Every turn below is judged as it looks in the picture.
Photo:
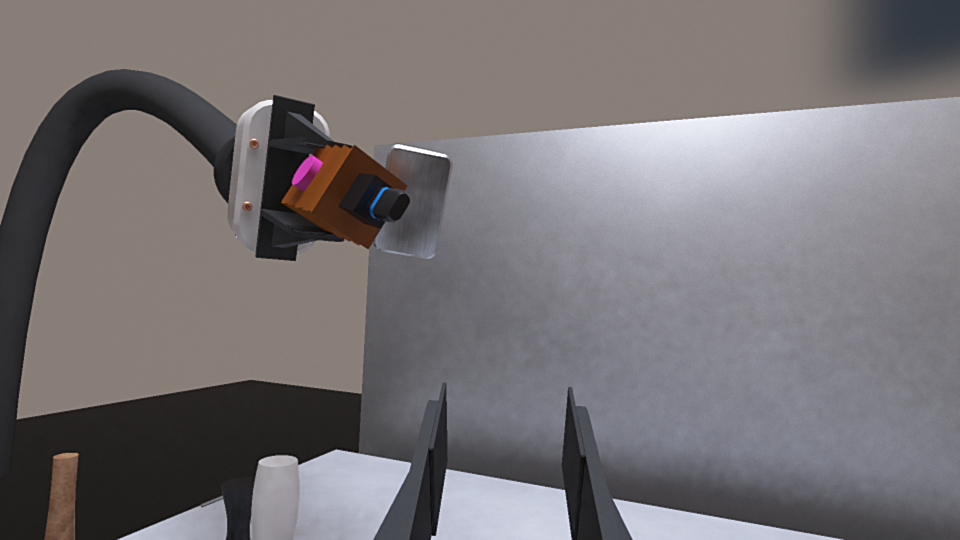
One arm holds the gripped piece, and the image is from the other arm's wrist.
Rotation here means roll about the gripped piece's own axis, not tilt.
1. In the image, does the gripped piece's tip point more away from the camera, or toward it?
toward

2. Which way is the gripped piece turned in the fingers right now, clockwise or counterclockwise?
clockwise
